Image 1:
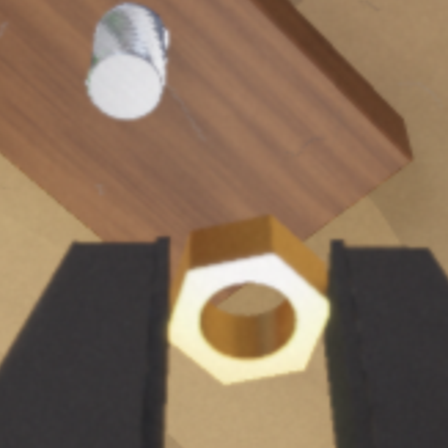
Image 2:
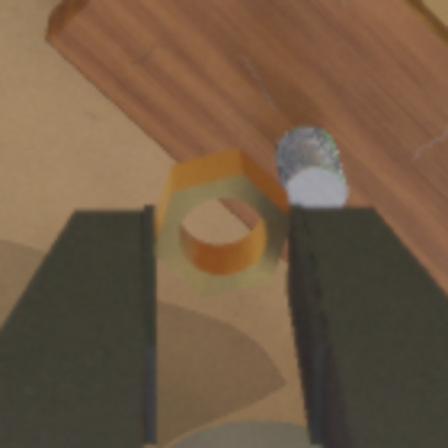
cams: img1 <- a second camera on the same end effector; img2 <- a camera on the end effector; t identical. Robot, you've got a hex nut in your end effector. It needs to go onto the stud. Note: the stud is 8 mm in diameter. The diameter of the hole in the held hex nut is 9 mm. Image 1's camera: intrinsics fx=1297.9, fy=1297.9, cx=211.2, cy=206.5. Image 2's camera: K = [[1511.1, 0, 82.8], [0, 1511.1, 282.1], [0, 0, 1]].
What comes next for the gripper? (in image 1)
Shift the hex nut 12.6 mm left and 8.5 mm closer to the camera. Then push it straight on.

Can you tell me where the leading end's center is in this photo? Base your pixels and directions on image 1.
[246, 276]

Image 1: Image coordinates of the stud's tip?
[125, 87]

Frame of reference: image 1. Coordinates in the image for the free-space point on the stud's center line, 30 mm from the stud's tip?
[103, 254]

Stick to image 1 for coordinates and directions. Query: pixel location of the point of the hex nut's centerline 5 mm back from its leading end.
[247, 309]

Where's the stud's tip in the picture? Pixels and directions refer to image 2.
[314, 195]

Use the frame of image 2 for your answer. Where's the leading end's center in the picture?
[220, 207]

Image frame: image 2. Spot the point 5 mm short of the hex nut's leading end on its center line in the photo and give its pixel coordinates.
[221, 229]

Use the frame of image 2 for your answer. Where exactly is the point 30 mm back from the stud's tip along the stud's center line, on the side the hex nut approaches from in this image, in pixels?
[341, 324]

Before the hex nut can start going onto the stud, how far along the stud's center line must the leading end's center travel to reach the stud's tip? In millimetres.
20.4 mm

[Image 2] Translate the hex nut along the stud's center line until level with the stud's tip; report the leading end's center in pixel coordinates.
[213, 129]

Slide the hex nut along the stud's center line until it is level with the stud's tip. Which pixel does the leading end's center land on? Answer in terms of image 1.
[242, 163]
